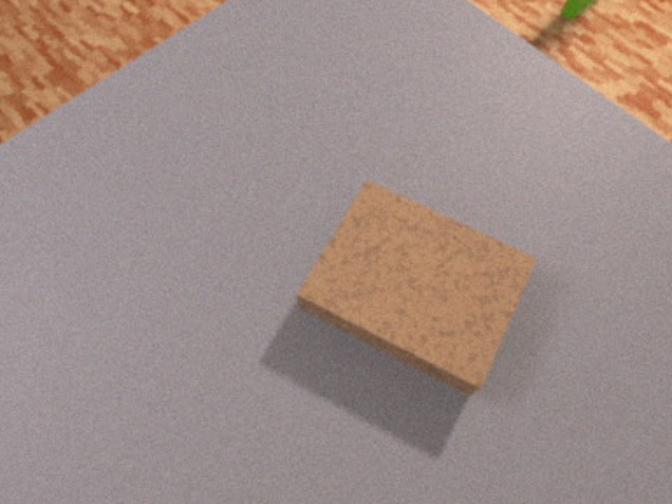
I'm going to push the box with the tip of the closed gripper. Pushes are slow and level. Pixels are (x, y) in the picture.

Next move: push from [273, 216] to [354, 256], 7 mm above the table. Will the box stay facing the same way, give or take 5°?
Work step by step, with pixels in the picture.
In the picture, it goes mostly right.
The center of mass is at [415, 283].
The push's line passes through the center of mass.
Pushing right, through the center of mass, slides it with almost no turn.
Answer: Yes
